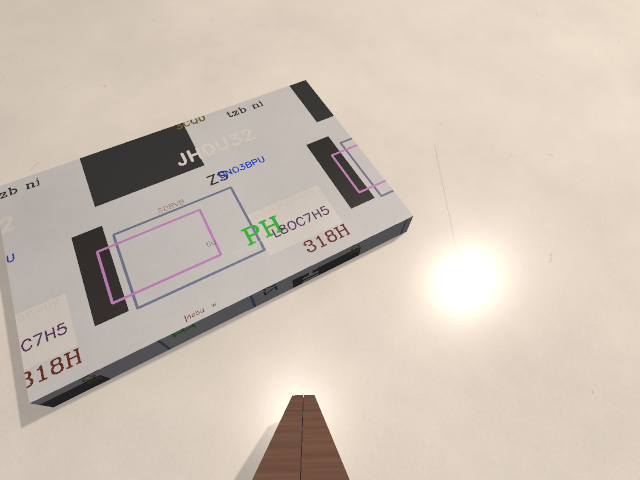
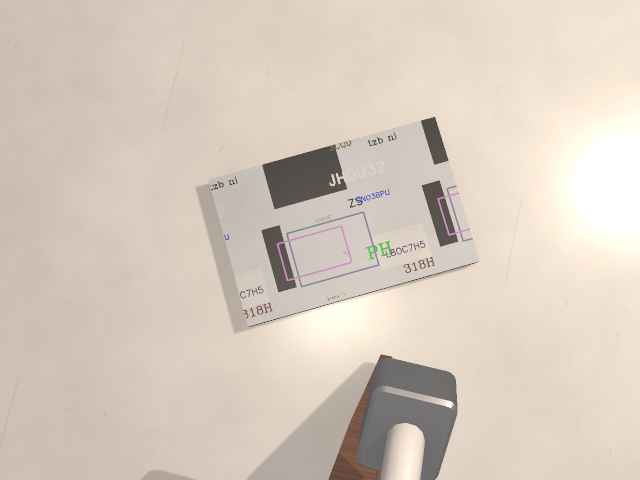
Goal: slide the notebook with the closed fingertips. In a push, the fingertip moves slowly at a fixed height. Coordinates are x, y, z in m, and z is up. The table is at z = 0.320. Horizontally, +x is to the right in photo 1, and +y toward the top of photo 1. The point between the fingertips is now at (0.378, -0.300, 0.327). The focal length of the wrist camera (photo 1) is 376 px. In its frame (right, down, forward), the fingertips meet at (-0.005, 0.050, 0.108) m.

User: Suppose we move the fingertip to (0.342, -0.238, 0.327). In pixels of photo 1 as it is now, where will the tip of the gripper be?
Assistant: (210, 227)

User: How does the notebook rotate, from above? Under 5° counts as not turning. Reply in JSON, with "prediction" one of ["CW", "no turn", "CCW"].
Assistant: {"prediction": "no turn"}

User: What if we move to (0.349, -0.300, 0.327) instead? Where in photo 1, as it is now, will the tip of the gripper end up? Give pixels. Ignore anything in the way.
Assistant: (200, 415)

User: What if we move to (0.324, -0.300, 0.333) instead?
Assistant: (104, 413)

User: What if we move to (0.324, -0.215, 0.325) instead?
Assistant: (172, 180)
